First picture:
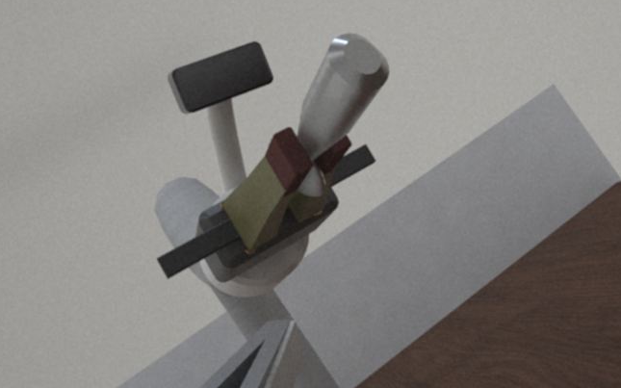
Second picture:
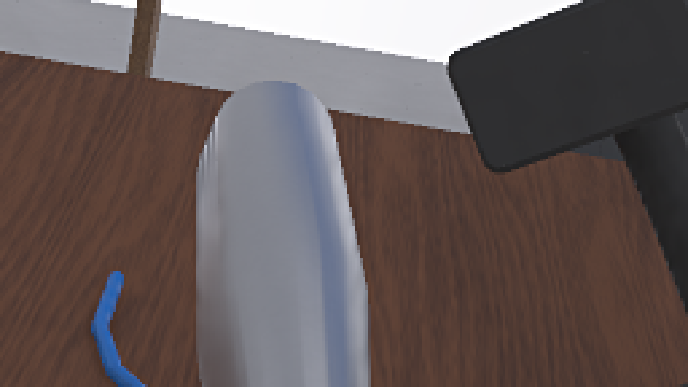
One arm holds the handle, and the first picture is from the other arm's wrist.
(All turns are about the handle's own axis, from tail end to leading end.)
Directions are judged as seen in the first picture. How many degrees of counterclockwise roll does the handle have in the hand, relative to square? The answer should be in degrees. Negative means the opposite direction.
15

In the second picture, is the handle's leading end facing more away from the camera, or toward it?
Away
